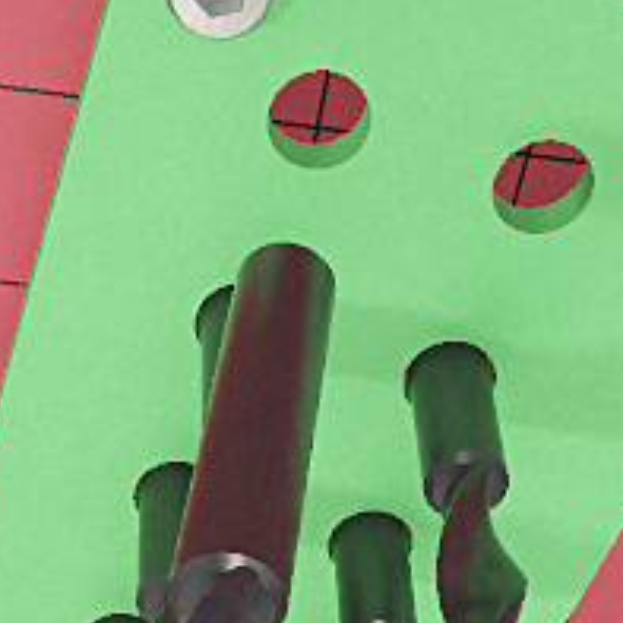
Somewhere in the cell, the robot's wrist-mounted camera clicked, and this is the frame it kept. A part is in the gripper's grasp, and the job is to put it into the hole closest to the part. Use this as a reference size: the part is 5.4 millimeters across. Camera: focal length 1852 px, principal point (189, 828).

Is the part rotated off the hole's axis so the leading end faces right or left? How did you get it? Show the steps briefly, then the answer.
Leading end at (286, 282)
20 mm back along its center line: (243, 515)
If it were straight, that would be at (301, 517)
The difference has a component of 57.6 px left
At about 21.7 px/mm, that's 57.6 / 21.7 = 2.7 mm
Its tail end leans asin(2.7 / 20) = 8° that way, so its leading end points right
Final answer: Right
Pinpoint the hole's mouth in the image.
(319, 120)
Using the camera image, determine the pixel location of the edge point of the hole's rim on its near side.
(315, 70)
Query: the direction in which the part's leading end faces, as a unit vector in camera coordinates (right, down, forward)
[0.13, -0.73, 0.67]
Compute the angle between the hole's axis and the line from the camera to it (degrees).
27°
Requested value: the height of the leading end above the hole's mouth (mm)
17.6 mm
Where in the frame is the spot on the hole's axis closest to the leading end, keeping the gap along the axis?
(334, 280)
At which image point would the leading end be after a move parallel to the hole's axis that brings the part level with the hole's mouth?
(276, 122)
